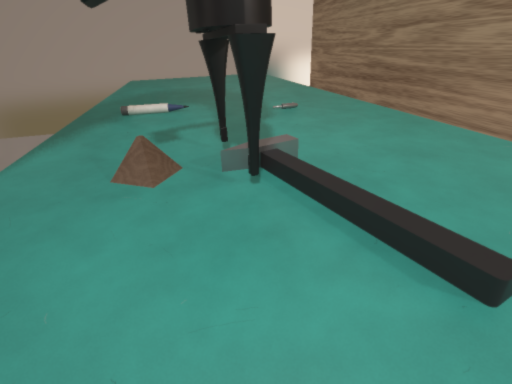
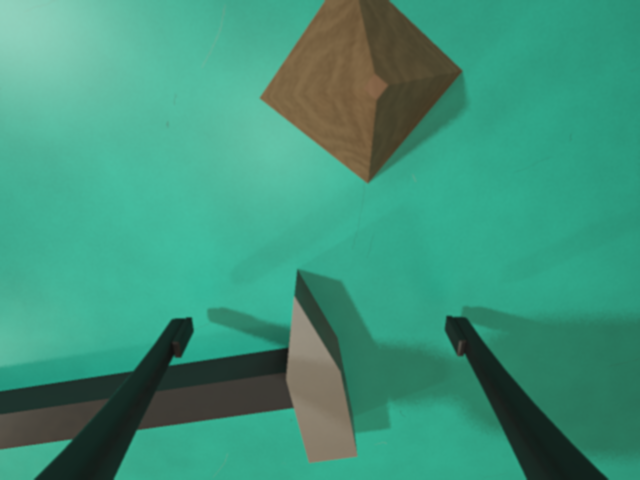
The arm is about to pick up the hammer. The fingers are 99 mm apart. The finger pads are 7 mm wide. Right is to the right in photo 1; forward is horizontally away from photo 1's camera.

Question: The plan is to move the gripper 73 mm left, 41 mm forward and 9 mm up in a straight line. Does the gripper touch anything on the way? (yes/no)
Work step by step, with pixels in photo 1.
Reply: Path of the gripper's tip: [236, 155] to [173, 137]
Height above the table: 12 mm to 21 mm
Nothing is in the way.
Answer: no
